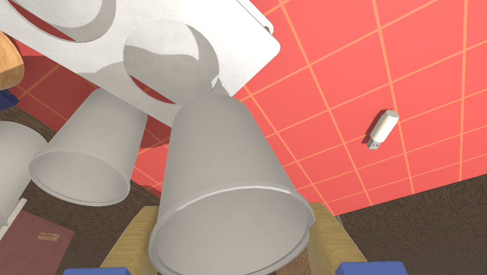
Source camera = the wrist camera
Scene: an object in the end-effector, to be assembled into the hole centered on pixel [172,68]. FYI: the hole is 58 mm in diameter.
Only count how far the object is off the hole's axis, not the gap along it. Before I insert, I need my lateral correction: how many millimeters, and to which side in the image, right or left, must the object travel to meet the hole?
31.1 mm, left
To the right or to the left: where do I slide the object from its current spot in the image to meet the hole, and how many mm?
To the left, 31.1 mm
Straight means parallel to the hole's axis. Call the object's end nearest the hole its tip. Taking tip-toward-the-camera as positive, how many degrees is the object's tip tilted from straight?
-10 degrees
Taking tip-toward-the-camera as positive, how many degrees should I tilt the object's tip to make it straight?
10 degrees
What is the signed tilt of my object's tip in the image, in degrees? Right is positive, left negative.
-7°
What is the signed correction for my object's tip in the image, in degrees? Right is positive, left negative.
7°
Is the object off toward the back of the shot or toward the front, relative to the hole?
Toward the back
